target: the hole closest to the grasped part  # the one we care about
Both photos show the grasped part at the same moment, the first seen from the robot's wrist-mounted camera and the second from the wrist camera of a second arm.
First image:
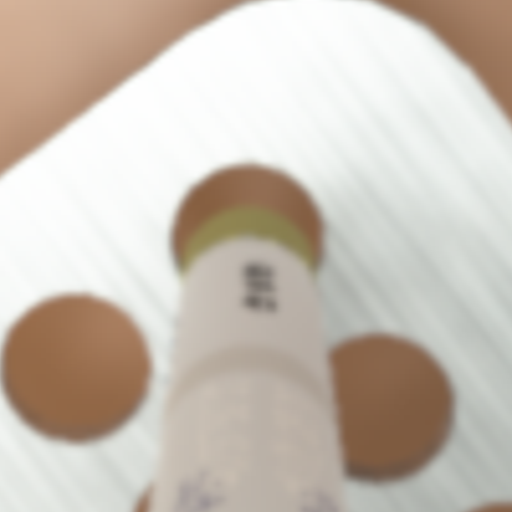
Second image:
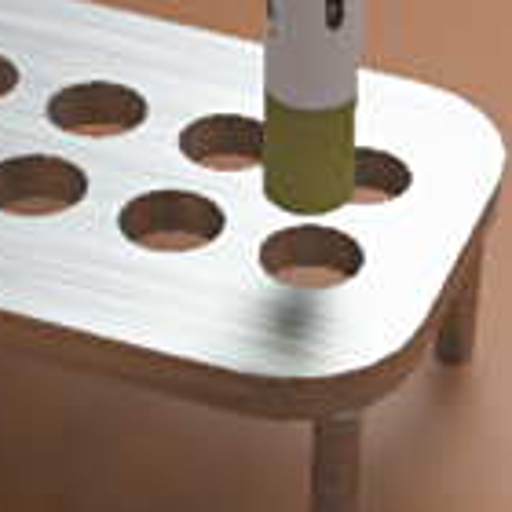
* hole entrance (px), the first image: (247, 239)
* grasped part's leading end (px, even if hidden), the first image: (248, 271)
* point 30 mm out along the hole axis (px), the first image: (247, 321)
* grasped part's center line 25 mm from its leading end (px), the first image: (248, 345)
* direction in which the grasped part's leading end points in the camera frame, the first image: [0.00, -0.14, 0.99]
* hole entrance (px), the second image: (311, 256)
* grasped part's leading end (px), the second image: (307, 196)
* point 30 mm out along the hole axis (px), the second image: (320, 7)
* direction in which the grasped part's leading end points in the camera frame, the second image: [-0.12, 0.76, 0.63]
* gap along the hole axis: 7.0 mm
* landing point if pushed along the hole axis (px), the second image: (305, 250)
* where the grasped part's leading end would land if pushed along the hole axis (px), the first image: (248, 254)

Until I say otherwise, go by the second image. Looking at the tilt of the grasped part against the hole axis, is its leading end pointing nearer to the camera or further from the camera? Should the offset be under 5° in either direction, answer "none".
none

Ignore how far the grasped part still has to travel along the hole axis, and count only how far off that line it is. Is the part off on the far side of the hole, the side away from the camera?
Yes
